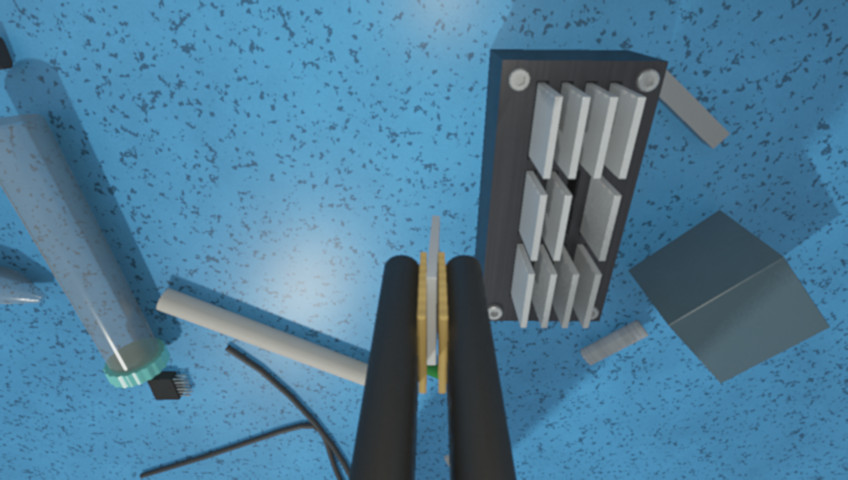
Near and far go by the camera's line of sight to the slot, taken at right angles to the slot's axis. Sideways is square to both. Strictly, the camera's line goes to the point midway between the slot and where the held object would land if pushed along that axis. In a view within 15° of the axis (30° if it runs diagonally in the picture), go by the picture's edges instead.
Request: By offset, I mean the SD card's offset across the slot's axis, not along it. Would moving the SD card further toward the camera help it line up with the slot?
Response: No
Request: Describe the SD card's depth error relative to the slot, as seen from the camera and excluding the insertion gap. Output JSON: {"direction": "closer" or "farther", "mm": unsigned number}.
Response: {"direction": "closer", "mm": 20.2}
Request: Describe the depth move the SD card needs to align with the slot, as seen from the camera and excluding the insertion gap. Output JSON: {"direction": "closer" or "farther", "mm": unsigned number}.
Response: {"direction": "farther", "mm": 20.2}
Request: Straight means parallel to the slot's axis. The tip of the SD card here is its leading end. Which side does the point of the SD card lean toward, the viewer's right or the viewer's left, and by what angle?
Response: The viewer's right, 2°
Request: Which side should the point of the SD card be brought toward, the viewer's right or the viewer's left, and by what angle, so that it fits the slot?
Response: The viewer's left, 2°
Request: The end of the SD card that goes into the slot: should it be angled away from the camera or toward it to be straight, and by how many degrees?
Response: Toward the camera, 4°
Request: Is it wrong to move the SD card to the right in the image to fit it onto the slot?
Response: No
